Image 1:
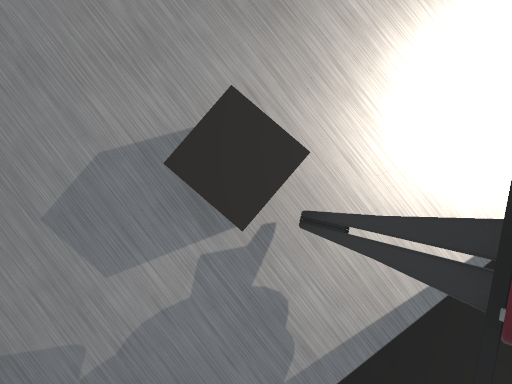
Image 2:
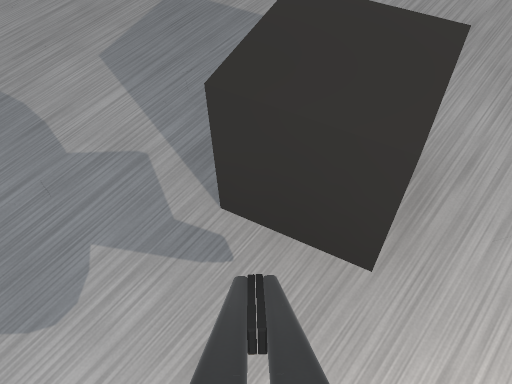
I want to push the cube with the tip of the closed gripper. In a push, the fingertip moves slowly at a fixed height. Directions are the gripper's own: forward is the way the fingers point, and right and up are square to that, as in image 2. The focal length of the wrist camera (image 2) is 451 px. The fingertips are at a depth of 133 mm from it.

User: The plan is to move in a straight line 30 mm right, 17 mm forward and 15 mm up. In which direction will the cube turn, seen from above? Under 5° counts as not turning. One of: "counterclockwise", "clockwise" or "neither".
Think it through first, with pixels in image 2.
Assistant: The push goes from [255, 283] to [345, 216].
In image 2, it goes mostly right.
The center of mass is at [332, 126]. Projected to the push's height, it's at [327, 153].
The push's line passes below the center of mass.
Pushing right, below the center of mass, turns it counterclockwise.
Answer: counterclockwise

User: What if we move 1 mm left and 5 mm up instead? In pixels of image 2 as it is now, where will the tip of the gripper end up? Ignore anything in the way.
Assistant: [252, 266]
